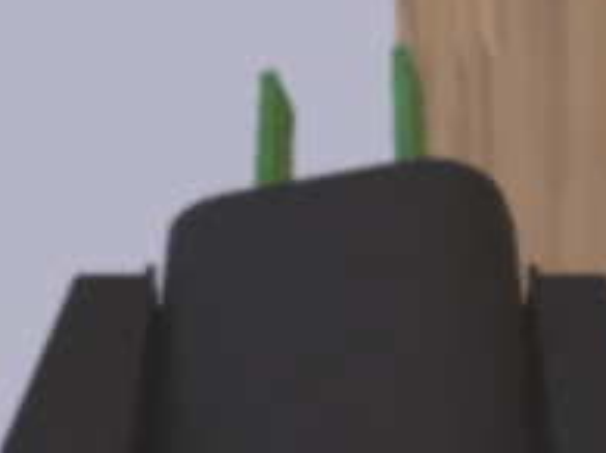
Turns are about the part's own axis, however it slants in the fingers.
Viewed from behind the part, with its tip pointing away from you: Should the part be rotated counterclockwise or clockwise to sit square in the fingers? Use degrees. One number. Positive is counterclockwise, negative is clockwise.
-16
